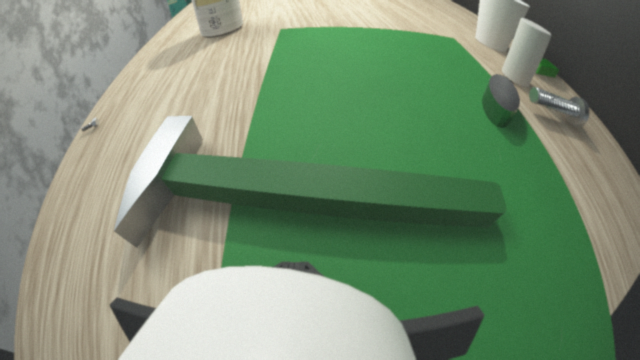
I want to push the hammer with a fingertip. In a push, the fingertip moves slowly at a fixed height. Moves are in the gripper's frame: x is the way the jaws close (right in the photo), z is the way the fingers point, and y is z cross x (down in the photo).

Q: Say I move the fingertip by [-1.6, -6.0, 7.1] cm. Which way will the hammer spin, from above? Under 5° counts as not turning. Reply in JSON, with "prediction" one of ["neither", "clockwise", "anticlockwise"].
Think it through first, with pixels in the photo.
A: The push goes from [295, 265] to [278, 129].
In the photo, it goes mostly up.
The center of mass is at [177, 168].
The push's line passes right of the center of mass.
Pushing up, right of the center of mass, turns it counterclockwise.
Answer: {"prediction": "anticlockwise"}
